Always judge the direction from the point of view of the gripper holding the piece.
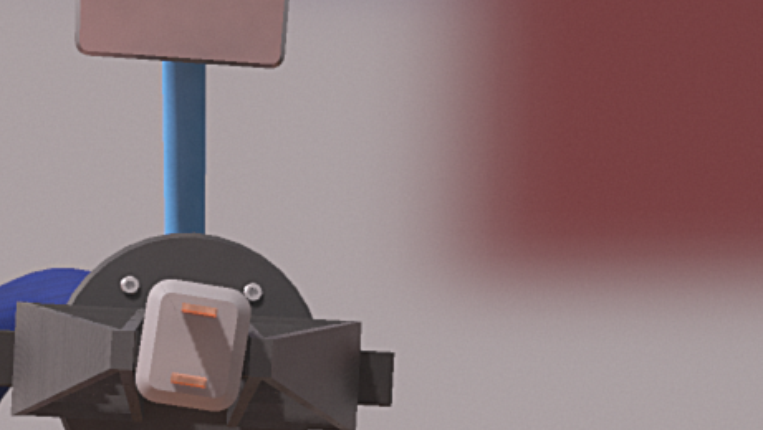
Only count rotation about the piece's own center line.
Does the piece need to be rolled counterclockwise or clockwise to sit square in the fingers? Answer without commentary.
clockwise
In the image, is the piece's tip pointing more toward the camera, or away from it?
toward
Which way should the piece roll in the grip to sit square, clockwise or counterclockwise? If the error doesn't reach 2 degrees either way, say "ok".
clockwise
